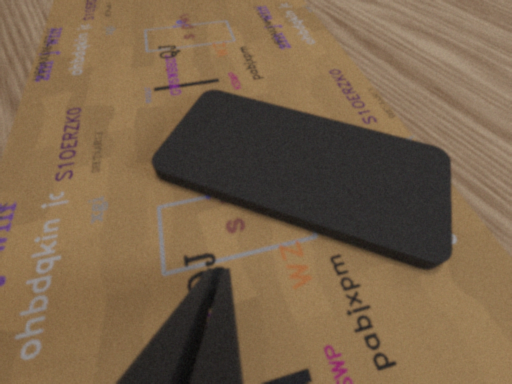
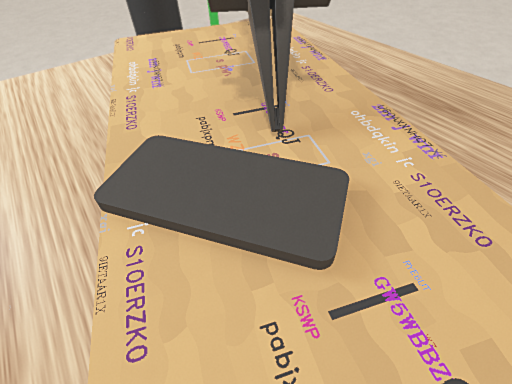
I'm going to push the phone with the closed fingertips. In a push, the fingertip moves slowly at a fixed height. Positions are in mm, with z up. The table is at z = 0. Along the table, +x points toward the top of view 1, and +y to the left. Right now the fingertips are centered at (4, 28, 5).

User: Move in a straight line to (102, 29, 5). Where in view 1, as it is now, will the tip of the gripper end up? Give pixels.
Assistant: (228, 116)

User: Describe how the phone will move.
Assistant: It slides, and turns clockwise by about 35° (seen from above).

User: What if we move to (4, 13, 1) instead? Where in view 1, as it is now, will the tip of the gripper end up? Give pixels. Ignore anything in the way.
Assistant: (253, 277)

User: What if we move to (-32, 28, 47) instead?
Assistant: (187, 382)

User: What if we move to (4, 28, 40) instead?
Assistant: (208, 240)
